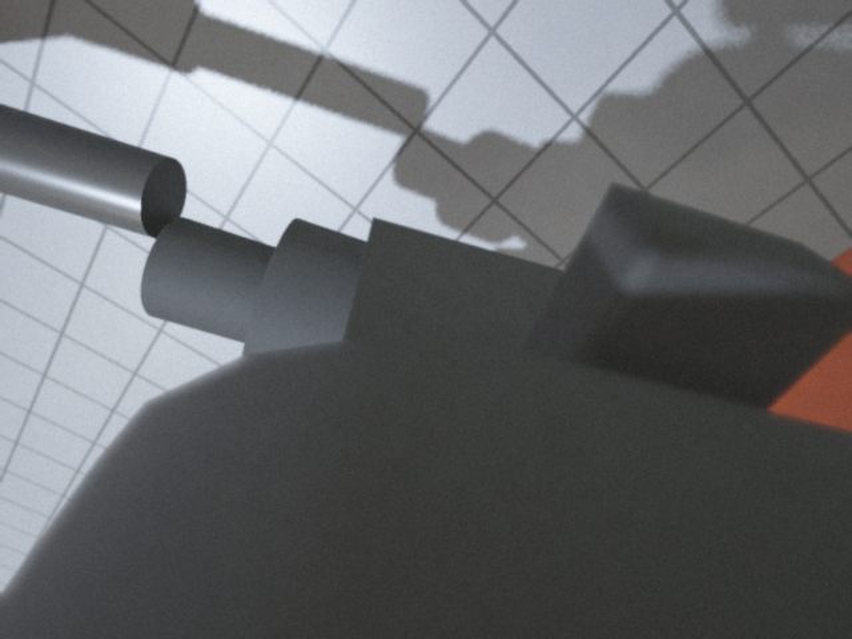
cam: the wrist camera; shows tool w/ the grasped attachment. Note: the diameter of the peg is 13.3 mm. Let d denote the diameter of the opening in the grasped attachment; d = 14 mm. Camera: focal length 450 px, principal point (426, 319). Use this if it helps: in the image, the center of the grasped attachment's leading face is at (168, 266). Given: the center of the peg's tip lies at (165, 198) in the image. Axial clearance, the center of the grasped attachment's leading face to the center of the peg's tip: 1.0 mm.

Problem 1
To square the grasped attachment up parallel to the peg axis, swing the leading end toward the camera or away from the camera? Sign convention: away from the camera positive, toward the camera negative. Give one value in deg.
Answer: +4
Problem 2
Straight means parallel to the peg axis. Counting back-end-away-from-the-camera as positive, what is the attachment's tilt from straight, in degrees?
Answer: 4 degrees
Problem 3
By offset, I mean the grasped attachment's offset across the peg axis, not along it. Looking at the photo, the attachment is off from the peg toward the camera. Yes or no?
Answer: No
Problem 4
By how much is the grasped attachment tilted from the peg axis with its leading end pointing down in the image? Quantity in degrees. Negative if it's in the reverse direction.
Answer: -1
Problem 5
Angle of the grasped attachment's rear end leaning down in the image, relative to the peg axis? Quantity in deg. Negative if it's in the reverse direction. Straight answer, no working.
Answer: +1
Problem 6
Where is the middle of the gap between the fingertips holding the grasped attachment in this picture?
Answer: (426, 334)
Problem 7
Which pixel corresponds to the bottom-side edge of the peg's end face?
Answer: (154, 238)
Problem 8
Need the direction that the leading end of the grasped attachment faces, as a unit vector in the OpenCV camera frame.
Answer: [-0.94, -0.30, -0.17]
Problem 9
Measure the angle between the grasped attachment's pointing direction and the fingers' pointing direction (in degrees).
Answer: 88°
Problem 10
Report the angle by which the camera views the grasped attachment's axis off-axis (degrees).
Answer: 69°
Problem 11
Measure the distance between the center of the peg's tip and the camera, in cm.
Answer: 8.6 cm
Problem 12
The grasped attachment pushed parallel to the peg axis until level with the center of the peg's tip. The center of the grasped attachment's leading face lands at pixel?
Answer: (162, 265)
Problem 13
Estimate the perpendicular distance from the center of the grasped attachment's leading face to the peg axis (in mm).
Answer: 11.8 mm
